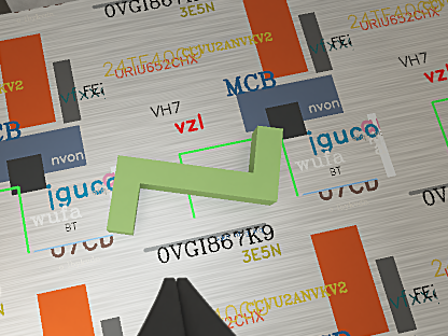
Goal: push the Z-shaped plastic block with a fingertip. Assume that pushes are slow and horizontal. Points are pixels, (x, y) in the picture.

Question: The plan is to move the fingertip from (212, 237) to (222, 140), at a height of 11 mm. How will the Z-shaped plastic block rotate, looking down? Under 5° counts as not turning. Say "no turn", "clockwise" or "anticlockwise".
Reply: anticlockwise
